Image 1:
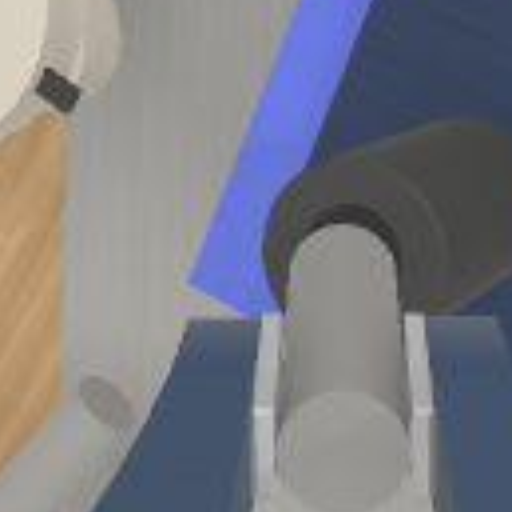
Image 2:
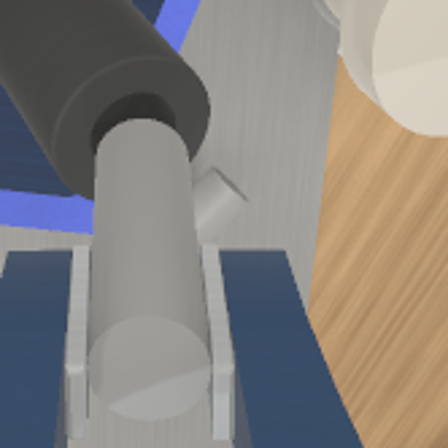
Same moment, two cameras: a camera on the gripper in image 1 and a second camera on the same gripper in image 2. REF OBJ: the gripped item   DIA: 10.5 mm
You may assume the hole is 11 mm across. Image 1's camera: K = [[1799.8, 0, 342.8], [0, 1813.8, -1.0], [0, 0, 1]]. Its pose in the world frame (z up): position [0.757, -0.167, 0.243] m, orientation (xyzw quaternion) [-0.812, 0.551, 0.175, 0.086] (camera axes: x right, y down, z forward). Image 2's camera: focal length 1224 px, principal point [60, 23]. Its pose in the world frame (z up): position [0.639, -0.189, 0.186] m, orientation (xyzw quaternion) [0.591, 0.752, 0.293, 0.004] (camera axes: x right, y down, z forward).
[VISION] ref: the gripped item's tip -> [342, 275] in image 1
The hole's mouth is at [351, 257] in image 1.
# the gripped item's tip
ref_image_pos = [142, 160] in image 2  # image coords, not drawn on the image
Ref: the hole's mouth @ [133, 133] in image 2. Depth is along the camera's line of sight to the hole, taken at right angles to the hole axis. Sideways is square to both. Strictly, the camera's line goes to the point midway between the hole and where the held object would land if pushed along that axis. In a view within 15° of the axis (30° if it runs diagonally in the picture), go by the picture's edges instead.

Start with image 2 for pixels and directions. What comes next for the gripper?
Swing the gripped item's tail end 15° to the right and 19° away from the viewer, pivoting on its leading end. Shift the gripped item 1.1 mm to the right and 1.2 mm away from the viewer. Then guide it straight in.
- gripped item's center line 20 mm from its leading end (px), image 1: [342, 357]
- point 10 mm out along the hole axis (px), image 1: [312, 277]
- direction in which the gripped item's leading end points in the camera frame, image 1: [0.00, -0.21, 0.98]
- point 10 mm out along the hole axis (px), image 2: [168, 179]
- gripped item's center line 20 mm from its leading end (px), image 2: [145, 252]
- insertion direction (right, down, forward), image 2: [-0.34, -0.44, 0.83]
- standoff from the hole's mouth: 6.1 mm
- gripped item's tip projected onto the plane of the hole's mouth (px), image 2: [121, 132]
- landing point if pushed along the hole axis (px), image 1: [365, 263]
